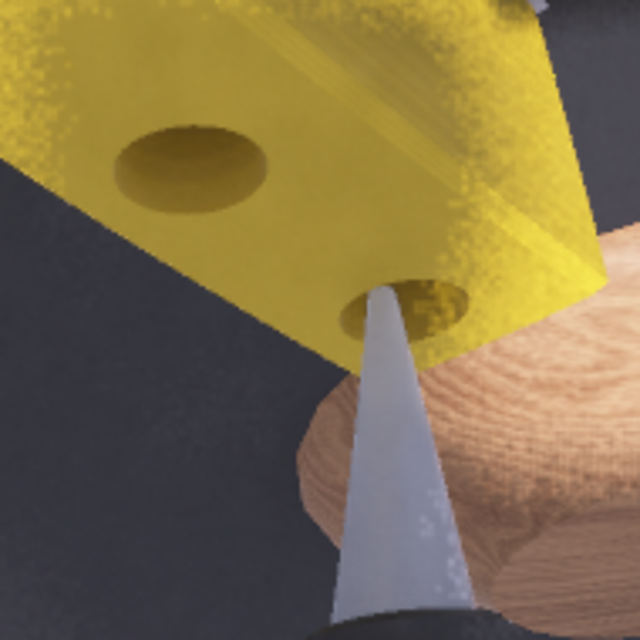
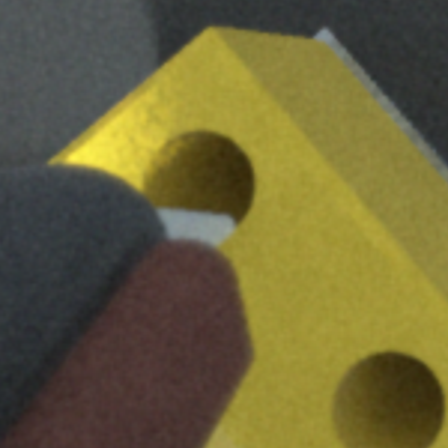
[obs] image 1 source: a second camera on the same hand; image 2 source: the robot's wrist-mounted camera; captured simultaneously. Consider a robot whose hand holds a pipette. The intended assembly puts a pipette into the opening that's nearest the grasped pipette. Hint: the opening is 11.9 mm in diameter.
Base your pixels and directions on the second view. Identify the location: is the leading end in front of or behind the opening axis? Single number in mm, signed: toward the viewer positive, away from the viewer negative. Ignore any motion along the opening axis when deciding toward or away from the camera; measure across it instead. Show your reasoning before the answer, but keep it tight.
The second view: leading end at (223, 226), opening at (198, 186)
The first view: leading end at (381, 293), opening at (404, 313)
Let g be the gap along the axis, d the offset away from the second view's camera, and s the offset downward in the second view
s ≈ 4.6 mm
In the second view it looks -1.8 mm out along the axis: 0.4 g + 0.91 d - 0.04 s = -1.8
In the first view it looks -2.1 mm out along the axis: 0.87 g + 0.02 d - 0.49 s = -2.1
Solving: g = 0.2 mm, d = -1.9 mm
So: 1.9
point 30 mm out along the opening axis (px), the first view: (445, 619)
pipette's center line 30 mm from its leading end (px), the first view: (403, 609)
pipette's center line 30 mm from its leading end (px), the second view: (82, 267)
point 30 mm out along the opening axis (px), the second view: (34, 214)
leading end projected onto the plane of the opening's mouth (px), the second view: (224, 226)
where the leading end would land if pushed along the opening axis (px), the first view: (381, 291)
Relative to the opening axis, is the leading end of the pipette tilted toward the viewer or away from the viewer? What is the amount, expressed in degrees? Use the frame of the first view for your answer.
away, 1 deg
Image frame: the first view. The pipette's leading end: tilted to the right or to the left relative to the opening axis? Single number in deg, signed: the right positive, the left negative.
2
